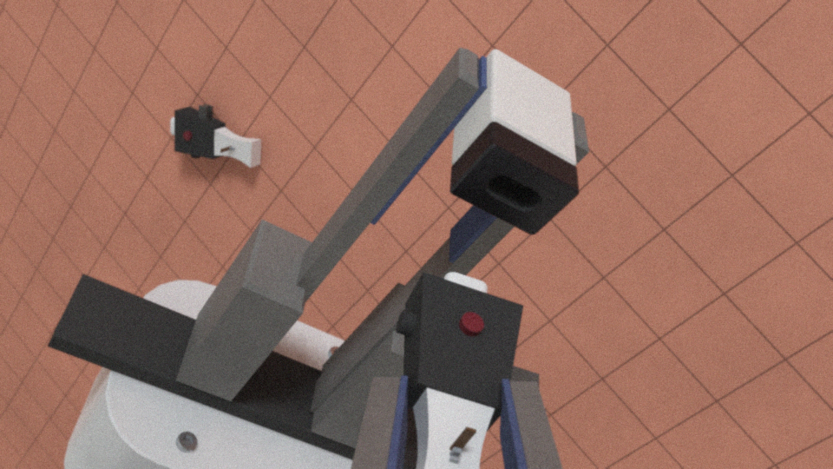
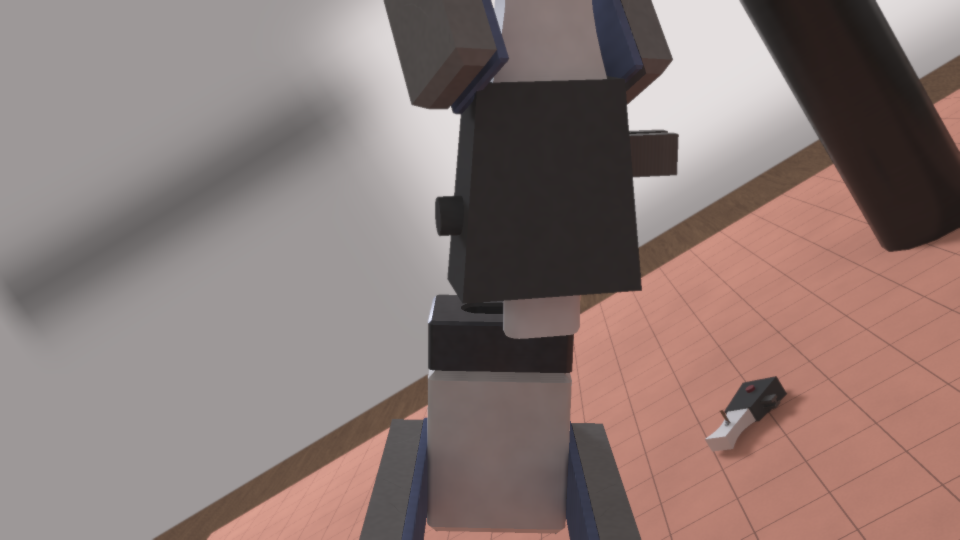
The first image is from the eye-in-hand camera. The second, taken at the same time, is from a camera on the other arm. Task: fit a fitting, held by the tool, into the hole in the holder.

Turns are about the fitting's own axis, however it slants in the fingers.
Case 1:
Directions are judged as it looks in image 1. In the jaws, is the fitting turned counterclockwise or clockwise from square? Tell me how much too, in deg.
Clockwise, 20°

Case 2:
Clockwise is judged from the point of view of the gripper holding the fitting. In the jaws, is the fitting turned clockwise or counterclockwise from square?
Clockwise

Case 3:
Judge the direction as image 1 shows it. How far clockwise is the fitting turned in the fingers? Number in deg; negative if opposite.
20
